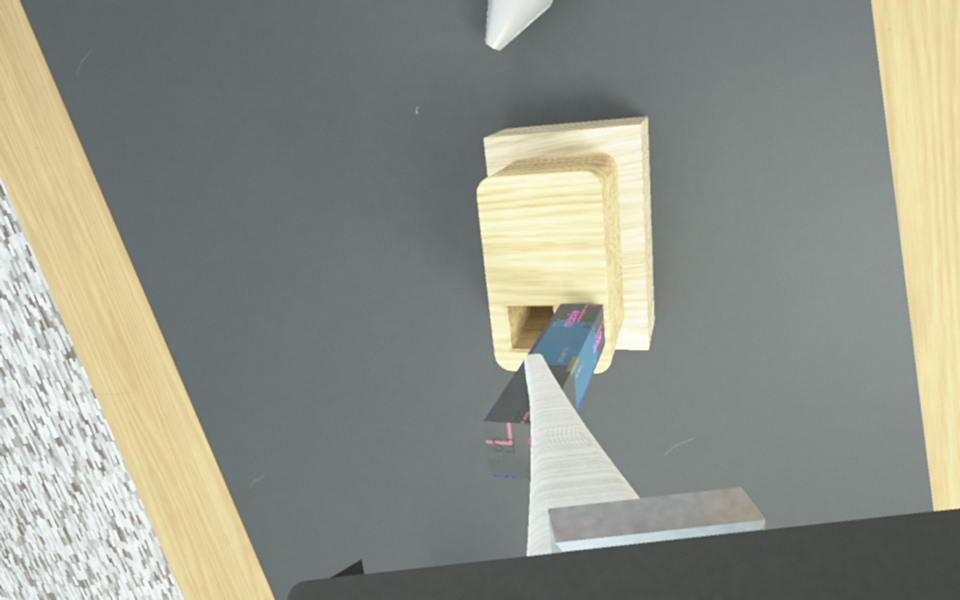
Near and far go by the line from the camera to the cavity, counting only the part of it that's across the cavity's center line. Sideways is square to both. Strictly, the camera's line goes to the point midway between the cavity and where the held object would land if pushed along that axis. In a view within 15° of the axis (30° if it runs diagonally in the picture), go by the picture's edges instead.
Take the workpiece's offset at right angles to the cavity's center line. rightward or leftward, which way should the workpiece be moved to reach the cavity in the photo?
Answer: leftward

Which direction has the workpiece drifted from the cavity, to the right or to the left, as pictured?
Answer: It has drifted to the right.

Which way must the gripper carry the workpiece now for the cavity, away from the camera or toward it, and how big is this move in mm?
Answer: Away from the camera, 13.2 mm.
